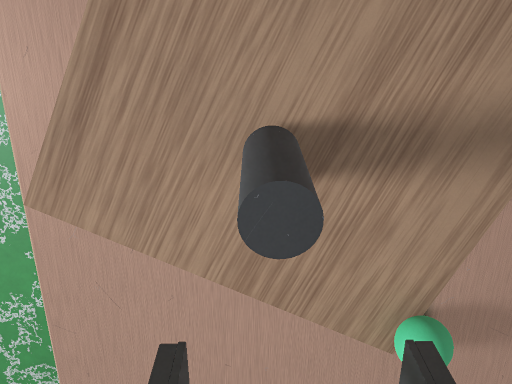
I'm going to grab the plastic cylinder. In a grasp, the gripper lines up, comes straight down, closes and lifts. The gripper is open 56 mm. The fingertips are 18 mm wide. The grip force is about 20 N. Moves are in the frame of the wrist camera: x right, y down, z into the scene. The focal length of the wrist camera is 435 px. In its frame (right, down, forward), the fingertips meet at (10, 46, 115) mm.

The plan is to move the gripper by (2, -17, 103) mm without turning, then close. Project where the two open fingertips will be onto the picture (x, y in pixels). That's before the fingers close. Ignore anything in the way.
(225, 250) and (336, 249)

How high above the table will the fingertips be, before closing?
78 mm

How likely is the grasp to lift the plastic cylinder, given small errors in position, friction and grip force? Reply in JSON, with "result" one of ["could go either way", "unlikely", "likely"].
{"result": "unlikely"}

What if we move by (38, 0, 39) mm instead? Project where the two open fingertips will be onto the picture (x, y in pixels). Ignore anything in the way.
(313, 322) and (472, 321)

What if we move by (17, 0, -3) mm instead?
(251, 371) and (470, 369)

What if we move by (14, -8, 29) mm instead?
(244, 308) and (414, 306)
